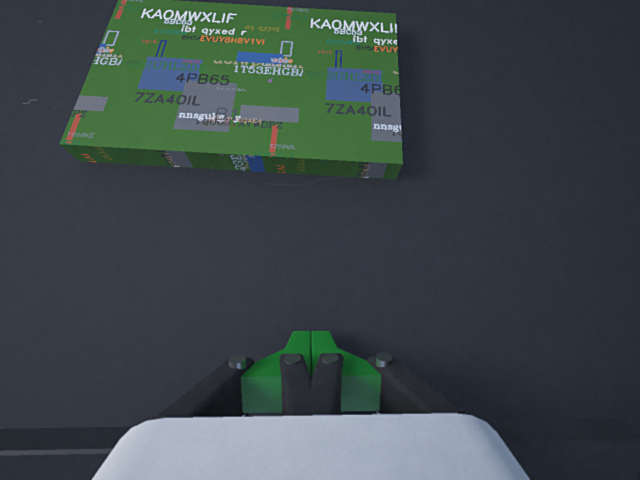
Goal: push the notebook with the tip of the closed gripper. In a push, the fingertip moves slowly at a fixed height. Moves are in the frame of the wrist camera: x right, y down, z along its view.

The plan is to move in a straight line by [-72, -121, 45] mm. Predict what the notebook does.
It slides, and turns clockwise by about 35° (seen from above).
